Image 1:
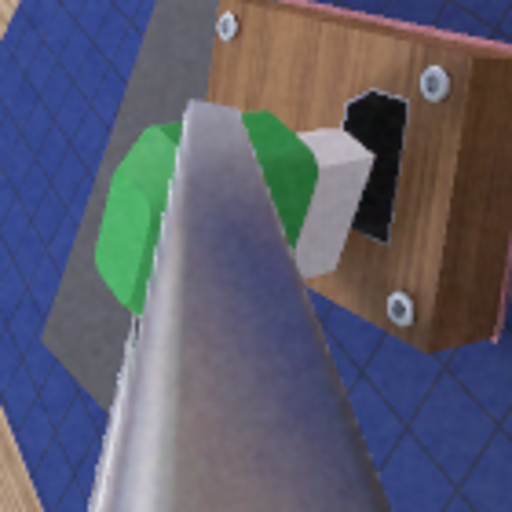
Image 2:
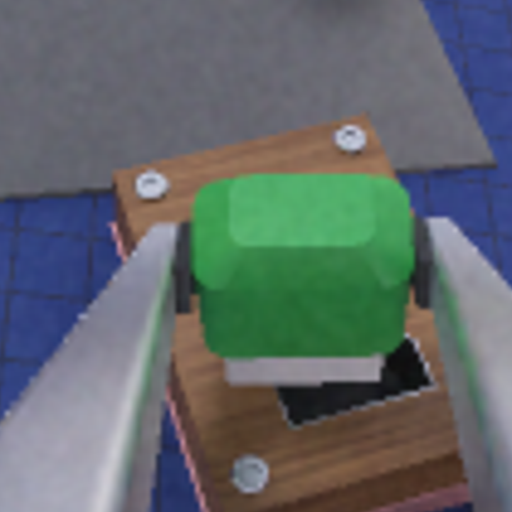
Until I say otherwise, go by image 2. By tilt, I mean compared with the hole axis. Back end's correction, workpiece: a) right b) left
a
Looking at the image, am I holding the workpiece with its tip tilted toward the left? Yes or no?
No
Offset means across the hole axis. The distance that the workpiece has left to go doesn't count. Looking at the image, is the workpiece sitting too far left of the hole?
Yes
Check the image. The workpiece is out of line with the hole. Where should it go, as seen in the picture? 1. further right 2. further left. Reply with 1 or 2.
1
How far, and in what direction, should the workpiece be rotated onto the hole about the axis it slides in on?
18.2 degrees counterclockwise
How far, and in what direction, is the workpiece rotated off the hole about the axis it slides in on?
18.2 degrees clockwise
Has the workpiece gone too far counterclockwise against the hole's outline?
No
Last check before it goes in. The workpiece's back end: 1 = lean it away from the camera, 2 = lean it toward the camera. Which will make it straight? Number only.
1
